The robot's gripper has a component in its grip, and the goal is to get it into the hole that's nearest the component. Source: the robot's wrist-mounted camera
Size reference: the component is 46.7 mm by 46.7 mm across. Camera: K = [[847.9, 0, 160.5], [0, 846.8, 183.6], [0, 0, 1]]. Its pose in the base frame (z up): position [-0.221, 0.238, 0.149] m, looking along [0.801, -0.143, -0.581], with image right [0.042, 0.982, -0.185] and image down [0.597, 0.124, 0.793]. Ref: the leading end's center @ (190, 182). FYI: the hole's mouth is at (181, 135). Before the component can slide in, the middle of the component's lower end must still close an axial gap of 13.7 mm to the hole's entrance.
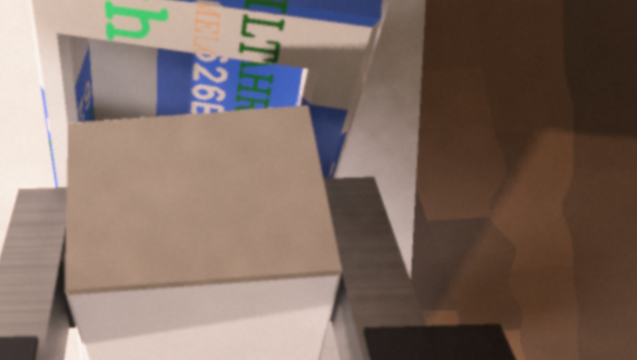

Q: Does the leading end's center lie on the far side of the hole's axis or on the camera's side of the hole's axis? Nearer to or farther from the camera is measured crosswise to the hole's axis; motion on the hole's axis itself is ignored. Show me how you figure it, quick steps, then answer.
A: Leading end at (190, 182), hole at (181, 135)
Gap along the axis ≈ 13.7 mm
Pushed straight in, it lands at (200, 134)
Its miss has a component of 5.7 px towards the camera
Scale that way ≈ 2.79 px/mm
Offset = 5.7 / 2.79 = 2.0 mm
Final answer: camera's side
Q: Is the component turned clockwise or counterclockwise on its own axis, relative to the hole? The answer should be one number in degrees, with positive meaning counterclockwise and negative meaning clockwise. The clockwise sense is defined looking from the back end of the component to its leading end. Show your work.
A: Across its leading end, its midline runs from (86, 189) to (294, 174)
Matched to the hole, that would run from (85, 185) to (294, 178)
So it's rolled about 4° counterclockwise
Final answer: +4
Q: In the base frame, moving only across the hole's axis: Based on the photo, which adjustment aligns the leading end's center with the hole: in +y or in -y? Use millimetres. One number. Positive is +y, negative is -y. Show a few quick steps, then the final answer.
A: Move right ≈ -4.2 mm, along [0.15, 0.99, 0.00]
Move away from the camera ≈ 2.0 mm, along [0.99, -0.15, 0.00]
y: -4.2 × 0.99 + 2.0 × -0.15 = -4.5 mm
Final answer: -4.5
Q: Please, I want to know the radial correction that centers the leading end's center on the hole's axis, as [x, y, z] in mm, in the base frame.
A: [1.4, -4.4, 0.0]
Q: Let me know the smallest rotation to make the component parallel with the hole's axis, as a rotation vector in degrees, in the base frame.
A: [14, -1, 0]
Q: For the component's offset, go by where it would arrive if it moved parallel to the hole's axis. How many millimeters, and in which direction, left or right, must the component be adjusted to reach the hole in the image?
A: 4.2 mm, left
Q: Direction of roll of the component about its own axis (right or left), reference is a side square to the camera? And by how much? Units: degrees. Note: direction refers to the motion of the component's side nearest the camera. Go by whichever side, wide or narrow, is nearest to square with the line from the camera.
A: 2° right
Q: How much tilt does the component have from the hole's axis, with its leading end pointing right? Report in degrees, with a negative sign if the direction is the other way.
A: -14
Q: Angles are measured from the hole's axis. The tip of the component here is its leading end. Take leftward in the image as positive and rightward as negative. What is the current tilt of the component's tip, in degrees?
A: 14°
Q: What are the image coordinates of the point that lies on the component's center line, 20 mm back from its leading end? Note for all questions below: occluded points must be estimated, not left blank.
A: (197, 261)
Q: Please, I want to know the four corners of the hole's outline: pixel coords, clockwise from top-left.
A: (66, 41), (307, 76), (276, 214), (81, 183)
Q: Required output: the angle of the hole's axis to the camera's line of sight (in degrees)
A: 51
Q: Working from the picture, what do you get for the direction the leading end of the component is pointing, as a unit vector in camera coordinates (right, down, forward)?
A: [-0.05, -0.81, 0.58]
